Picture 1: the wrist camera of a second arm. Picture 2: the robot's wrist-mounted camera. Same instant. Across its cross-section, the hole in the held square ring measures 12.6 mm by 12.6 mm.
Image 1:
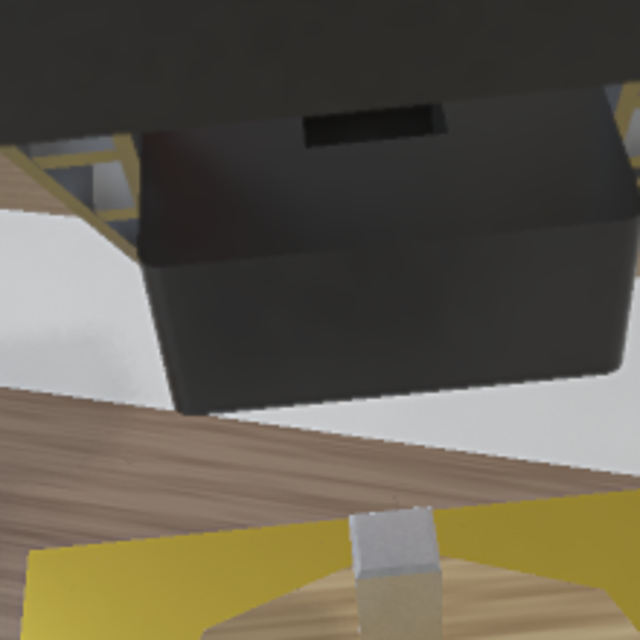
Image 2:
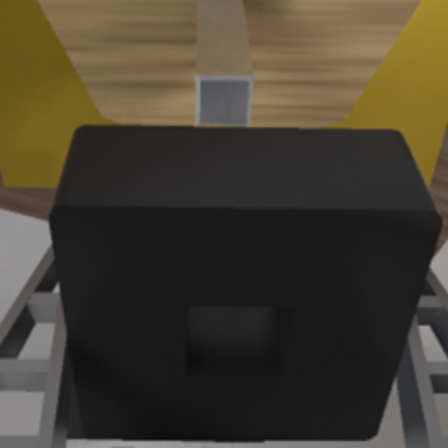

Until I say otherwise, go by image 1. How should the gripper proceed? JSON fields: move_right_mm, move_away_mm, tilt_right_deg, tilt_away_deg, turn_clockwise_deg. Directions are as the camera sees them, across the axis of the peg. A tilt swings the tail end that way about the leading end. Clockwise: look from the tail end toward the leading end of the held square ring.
{"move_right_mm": 0.0, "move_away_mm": 0.2, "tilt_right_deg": 0, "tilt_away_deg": 0, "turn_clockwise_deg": 0}
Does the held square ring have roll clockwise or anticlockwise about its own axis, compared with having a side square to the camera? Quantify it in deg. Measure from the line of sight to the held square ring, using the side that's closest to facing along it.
anticlockwise, 3°
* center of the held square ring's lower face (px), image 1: [378, 255]
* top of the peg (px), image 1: [394, 538]
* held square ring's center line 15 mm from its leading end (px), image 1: [371, 119]
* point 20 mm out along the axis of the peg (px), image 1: [388, 427]
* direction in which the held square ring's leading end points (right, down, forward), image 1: [0.06, 0.59, 0.80]
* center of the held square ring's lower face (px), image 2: [232, 253]
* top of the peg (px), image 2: [223, 102]
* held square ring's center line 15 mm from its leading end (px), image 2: [237, 331]
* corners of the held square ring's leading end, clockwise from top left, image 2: [71, 122], [407, 128], [353, 350], [98, 348]
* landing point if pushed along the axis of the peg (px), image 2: [223, 103]
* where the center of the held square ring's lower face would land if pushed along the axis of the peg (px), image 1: [394, 539]
